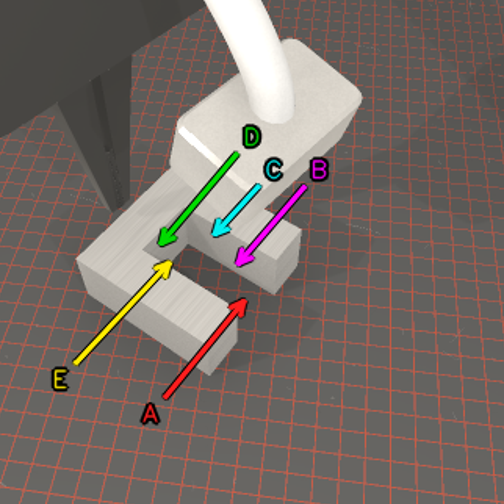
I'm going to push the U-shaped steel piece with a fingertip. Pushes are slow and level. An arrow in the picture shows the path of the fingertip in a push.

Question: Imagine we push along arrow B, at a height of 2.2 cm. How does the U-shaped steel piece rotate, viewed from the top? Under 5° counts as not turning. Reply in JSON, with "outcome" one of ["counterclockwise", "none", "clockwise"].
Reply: {"outcome": "clockwise"}
